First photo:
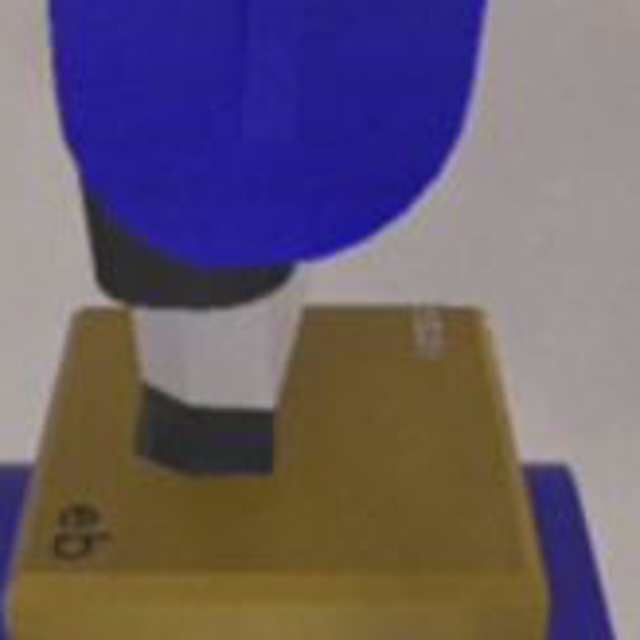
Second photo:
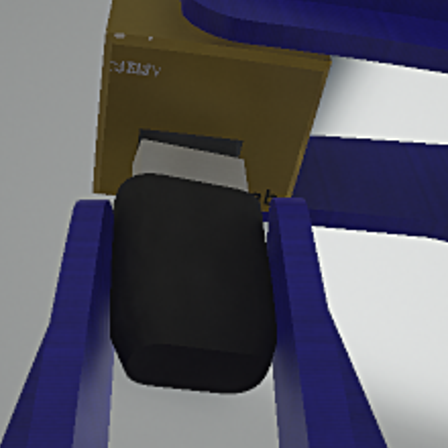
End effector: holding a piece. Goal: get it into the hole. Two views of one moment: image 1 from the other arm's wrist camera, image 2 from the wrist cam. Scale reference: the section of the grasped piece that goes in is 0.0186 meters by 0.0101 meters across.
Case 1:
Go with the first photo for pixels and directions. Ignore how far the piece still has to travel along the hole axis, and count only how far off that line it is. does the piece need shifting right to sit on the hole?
no
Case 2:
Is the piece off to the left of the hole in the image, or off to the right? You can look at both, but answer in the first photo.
It's off to the right.
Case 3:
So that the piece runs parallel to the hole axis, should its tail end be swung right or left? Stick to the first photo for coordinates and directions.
Right
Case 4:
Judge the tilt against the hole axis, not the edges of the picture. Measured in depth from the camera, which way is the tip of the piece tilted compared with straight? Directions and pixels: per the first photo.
Away from the camera
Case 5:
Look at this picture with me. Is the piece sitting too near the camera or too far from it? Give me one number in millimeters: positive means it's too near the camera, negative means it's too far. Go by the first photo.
-0.6 mm
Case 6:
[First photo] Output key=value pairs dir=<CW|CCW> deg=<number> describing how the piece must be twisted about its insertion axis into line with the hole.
dir=CCW deg=9
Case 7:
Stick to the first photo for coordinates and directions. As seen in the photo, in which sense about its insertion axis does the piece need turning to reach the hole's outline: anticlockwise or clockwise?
anticlockwise
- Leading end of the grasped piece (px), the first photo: (229, 333)
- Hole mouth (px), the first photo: (207, 404)
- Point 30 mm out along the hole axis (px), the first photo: (193, 27)
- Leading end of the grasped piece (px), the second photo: (184, 168)
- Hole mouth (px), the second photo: (187, 156)
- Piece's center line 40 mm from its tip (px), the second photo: (197, 360)
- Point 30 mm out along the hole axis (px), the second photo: (186, 276)
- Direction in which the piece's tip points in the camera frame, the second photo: [-0.09, -0.77, 0.64]
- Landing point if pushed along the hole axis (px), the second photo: (185, 148)
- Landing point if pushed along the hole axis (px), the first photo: (230, 399)
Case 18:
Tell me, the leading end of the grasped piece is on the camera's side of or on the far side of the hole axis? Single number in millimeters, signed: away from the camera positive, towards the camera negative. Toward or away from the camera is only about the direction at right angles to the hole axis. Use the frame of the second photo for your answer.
-1.9
